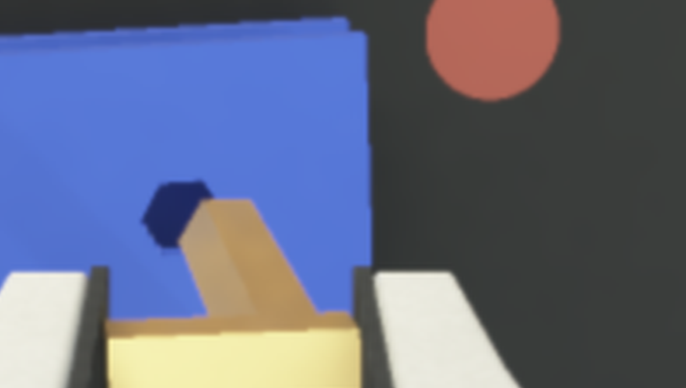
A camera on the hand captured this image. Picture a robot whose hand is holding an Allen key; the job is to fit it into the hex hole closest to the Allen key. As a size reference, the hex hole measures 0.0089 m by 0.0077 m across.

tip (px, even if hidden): [225, 238]
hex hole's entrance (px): [183, 218]
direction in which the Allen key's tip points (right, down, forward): [-0.13, -0.16, 0.98]
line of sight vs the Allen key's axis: 16°
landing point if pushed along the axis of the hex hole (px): [190, 159]
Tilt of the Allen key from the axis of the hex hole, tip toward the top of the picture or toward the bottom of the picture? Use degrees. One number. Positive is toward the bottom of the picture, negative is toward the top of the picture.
0
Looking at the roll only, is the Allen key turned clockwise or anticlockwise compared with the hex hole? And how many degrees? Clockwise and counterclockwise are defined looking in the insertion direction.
clockwise, 2°
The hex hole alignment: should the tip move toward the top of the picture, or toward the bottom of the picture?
down
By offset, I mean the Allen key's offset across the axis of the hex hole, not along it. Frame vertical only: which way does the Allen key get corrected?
Toward the bottom
